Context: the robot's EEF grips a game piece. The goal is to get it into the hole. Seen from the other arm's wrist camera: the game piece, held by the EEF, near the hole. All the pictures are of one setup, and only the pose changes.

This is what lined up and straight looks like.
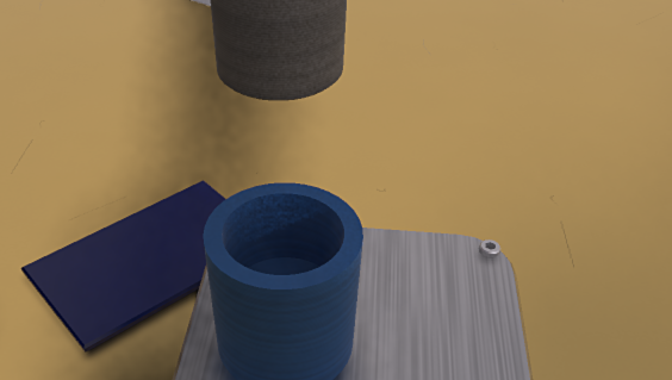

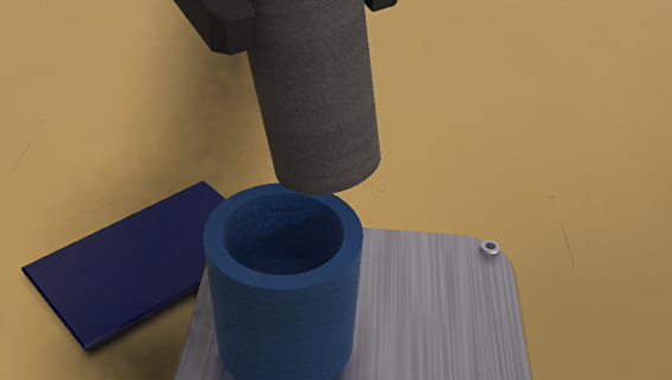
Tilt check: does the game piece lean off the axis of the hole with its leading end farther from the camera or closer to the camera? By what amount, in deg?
3 degrees closer

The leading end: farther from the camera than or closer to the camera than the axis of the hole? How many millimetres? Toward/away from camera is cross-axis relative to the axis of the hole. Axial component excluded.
5 mm farther

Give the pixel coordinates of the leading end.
(327, 165)

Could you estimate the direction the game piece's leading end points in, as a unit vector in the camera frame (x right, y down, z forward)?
[0.19, 0.72, 0.66]

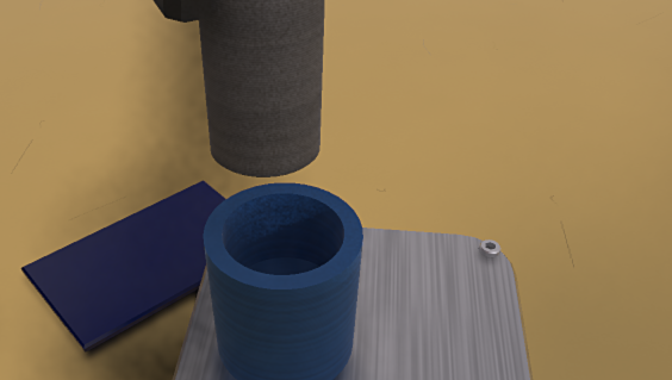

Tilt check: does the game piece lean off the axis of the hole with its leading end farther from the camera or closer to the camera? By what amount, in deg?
4 degrees closer

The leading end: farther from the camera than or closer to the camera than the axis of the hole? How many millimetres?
4 mm farther

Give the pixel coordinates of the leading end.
(265, 149)

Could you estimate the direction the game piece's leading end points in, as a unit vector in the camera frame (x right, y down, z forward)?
[0.01, 0.74, 0.67]

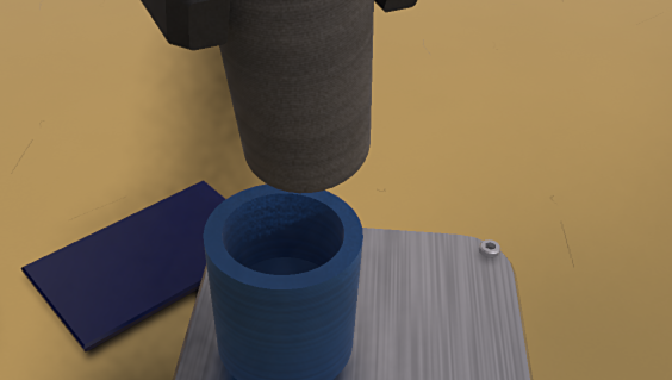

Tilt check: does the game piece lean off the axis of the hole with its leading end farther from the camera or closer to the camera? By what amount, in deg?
15 degrees farther

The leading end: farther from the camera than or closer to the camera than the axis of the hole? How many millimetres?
8 mm closer

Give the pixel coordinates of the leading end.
(306, 143)

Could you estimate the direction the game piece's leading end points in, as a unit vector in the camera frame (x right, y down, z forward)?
[0.09, 0.48, 0.87]

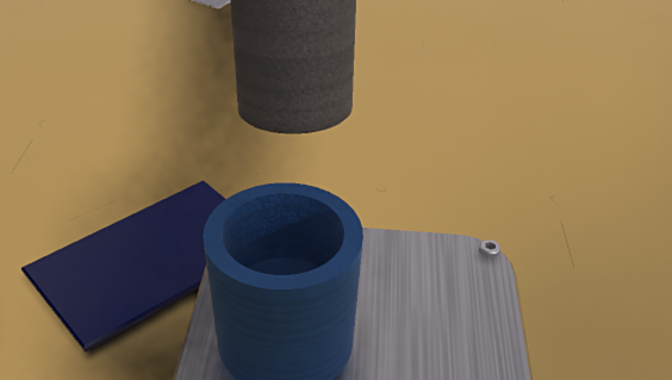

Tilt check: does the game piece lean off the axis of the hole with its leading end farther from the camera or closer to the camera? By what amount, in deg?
9 degrees closer

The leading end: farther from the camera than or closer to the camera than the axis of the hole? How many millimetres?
5 mm farther

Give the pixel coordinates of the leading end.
(295, 111)

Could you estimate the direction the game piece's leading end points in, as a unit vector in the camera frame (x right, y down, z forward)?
[0.02, 0.79, 0.61]

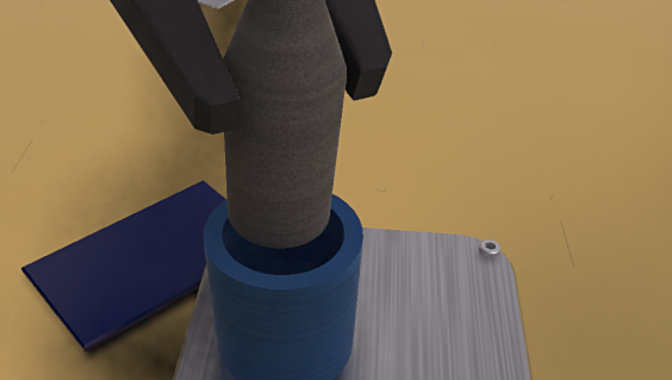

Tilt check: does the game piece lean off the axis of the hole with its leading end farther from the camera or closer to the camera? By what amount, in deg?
5 degrees farther

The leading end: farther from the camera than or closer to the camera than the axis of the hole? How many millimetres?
3 mm farther

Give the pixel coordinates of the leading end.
(278, 212)

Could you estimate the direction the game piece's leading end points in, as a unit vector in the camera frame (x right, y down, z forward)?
[-0.03, 0.63, 0.78]

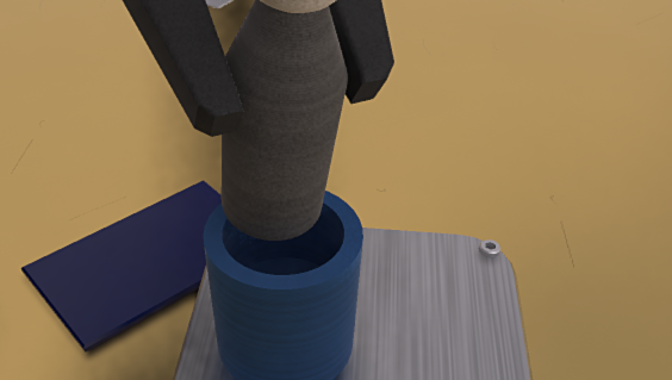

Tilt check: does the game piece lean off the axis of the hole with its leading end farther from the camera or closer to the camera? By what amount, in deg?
11 degrees farther

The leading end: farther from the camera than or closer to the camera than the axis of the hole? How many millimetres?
5 mm farther

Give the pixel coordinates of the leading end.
(271, 201)

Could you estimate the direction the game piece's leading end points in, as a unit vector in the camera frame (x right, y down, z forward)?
[-0.08, 0.53, 0.84]
